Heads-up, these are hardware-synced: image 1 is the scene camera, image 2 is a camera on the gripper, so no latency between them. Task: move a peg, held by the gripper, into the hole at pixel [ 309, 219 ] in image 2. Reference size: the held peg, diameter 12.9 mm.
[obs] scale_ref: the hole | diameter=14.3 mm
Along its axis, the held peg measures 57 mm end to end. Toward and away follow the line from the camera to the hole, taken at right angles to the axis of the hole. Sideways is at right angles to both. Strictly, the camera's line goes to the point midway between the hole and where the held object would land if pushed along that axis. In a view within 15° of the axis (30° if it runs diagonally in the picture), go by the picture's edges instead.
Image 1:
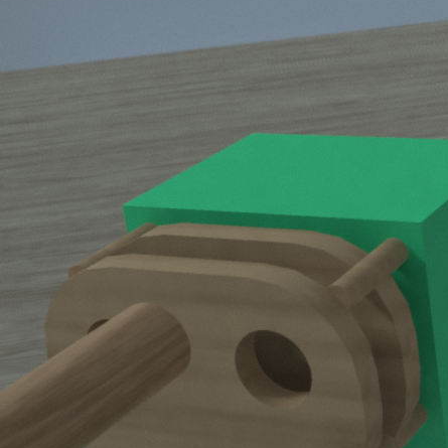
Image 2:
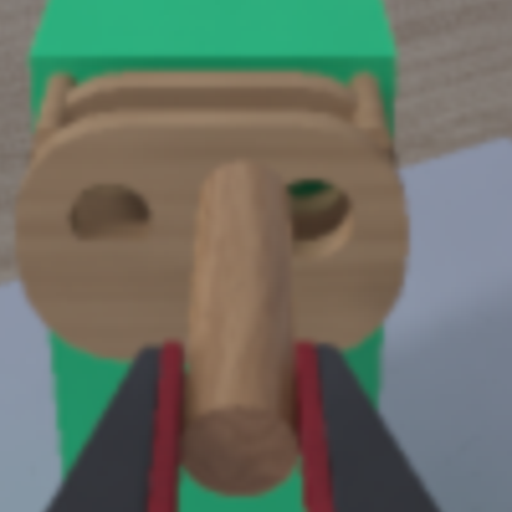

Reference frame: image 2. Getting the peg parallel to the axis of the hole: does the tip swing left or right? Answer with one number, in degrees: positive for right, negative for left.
-1
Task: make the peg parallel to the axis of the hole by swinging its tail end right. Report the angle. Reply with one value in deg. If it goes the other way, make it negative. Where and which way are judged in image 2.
1
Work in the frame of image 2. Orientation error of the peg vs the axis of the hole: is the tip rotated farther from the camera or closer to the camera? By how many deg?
0°
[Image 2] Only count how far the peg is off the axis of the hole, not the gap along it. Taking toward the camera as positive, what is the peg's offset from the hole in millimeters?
11.8 mm
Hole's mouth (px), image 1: (273, 369)
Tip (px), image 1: (155, 341)
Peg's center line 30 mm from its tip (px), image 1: (18, 438)
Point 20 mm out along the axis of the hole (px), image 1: (204, 429)
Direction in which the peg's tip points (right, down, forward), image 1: [0.37, -0.37, 0.85]
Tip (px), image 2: (244, 201)
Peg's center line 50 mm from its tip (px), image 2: (239, 414)
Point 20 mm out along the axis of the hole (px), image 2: (316, 287)
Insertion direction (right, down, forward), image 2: [-0.05, -0.38, 0.92]
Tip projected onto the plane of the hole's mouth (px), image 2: (243, 155)
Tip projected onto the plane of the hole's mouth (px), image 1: (208, 302)
